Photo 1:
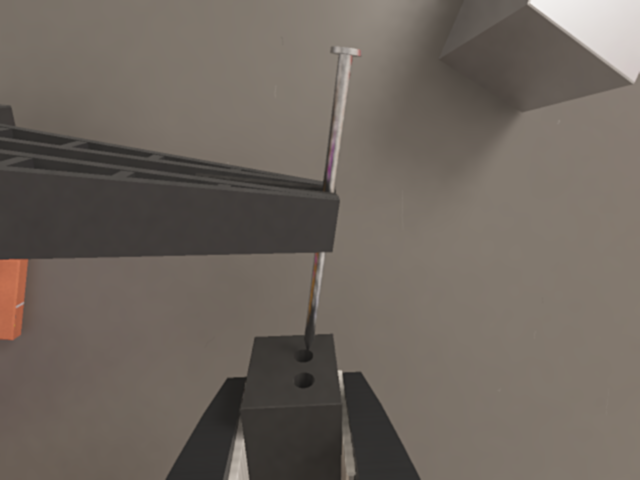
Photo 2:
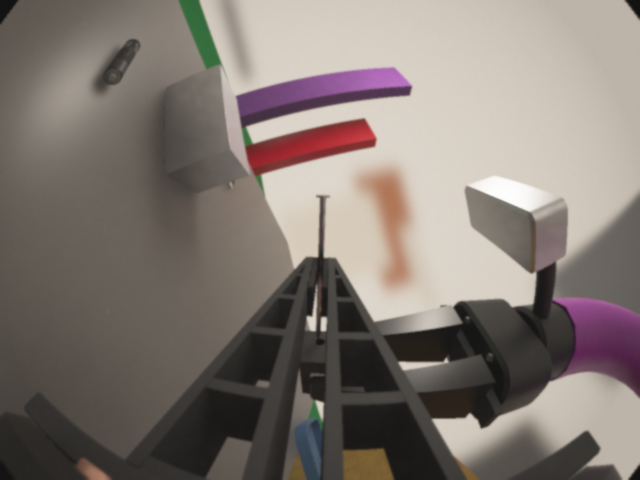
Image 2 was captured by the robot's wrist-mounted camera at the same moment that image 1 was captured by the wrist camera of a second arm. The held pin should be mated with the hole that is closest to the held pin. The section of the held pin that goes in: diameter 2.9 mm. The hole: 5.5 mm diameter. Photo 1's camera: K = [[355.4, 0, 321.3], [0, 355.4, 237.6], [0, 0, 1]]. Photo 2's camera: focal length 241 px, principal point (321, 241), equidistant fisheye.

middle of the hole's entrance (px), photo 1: (303, 355)
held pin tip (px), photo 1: (307, 350)
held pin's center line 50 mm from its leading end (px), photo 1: (330, 175)
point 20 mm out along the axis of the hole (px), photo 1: (301, 293)
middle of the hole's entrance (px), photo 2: (319, 341)
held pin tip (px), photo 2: (317, 339)
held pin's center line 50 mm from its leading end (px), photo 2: (321, 251)
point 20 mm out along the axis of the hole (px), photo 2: (319, 313)
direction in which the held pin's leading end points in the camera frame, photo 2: [-0.03, 0.96, 0.26]
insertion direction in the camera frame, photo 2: [0.01, 0.92, 0.38]
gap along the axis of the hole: 0.9 mm
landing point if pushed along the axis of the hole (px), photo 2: (318, 340)
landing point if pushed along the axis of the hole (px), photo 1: (307, 353)
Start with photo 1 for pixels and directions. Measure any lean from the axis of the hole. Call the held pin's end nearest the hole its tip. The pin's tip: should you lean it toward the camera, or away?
toward
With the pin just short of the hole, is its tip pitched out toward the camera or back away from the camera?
Back away from the camera
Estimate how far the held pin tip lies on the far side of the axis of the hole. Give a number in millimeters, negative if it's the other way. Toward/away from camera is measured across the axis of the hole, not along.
+1.0
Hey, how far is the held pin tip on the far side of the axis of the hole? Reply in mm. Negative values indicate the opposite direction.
+1.0
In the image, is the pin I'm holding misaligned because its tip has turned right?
No
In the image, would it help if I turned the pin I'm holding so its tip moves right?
Yes
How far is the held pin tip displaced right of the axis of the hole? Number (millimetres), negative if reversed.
+1.1
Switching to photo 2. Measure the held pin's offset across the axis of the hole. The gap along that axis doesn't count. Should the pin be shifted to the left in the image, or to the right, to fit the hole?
It should be shifted to the right.
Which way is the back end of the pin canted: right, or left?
It's canted right.
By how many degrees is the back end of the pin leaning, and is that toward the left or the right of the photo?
3°, toward the right.
